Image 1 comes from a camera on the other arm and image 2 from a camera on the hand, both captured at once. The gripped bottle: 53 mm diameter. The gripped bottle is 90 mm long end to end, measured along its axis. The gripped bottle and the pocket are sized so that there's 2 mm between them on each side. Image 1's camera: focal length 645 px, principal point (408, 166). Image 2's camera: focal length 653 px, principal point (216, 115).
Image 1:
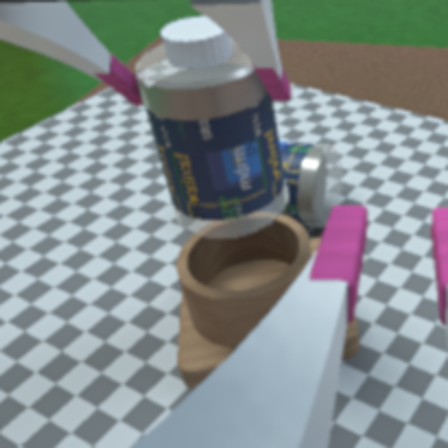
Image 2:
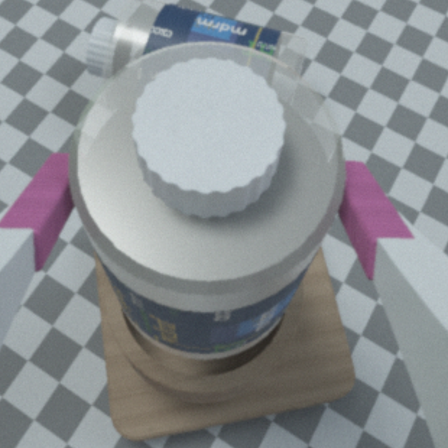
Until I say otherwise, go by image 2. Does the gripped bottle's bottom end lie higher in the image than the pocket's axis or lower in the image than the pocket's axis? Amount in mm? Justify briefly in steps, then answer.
Lower end at (204, 265), pocket at (204, 285)
Gap along the axis ≈ 30.4 mm
Pushed straight in, it lands at (204, 290)
Its miss has a component of 4.8 px toward the bottom of the picture
Scale that way ≈ 2.99 px/mm
Offset = 4.8 / 2.99 = 1.6 mm
So: Lower, 1.6 mm
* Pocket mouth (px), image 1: (244, 251)
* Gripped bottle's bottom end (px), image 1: (233, 205)
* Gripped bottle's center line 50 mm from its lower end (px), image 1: (213, 115)
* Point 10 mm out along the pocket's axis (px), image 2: (204, 277)
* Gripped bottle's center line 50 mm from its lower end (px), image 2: (206, 204)
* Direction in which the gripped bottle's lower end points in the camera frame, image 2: [-0.02, 0.48, 0.88]
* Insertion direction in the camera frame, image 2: [-0.02, 0.48, 0.88]
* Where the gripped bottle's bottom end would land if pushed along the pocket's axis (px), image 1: (243, 253)
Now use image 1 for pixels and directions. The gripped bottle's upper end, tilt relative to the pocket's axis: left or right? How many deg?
0°
